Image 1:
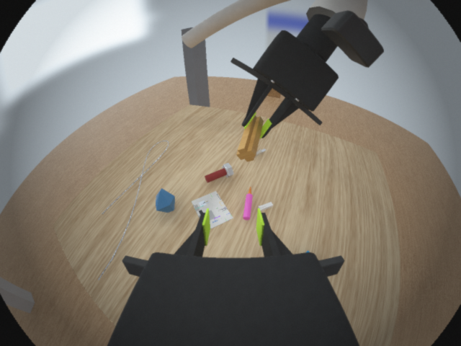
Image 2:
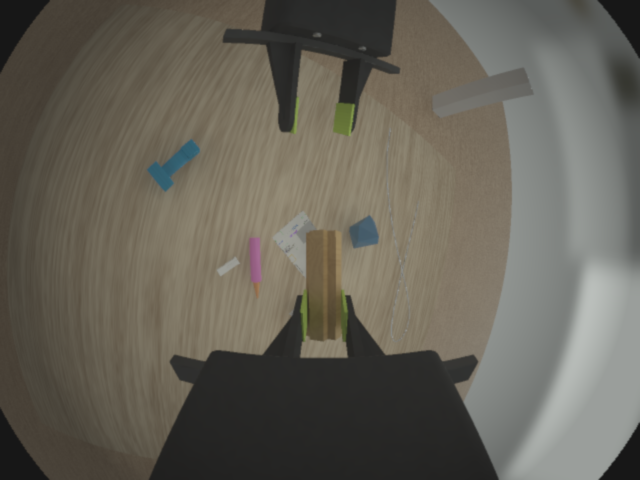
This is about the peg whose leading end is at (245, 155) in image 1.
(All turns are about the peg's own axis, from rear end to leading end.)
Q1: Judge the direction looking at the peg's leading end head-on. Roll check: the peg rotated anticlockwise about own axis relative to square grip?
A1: No
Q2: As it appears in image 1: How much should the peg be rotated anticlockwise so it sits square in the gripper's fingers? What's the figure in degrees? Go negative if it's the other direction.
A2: 26
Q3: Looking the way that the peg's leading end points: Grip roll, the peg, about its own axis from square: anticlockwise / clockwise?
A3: Anticlockwise
